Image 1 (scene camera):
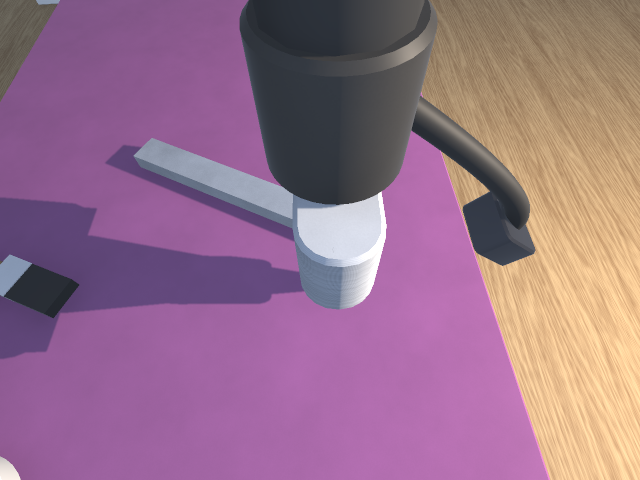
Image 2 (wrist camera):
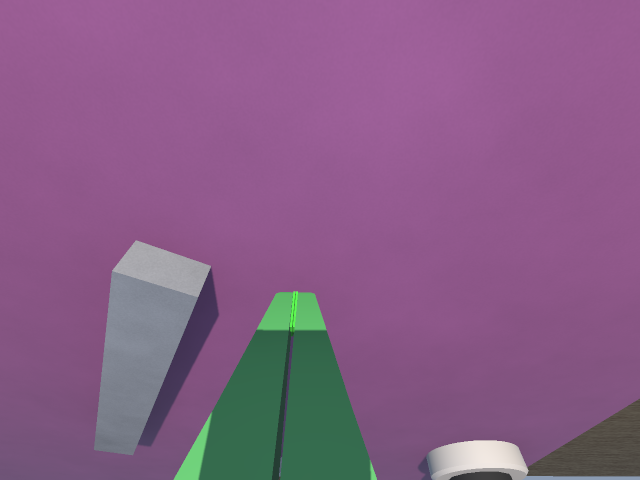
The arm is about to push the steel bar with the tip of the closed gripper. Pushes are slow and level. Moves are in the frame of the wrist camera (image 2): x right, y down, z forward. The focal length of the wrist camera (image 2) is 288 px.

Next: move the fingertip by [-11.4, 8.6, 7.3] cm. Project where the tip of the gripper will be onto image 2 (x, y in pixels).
[138, 401]

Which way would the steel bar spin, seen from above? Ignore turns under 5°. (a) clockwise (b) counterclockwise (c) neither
c
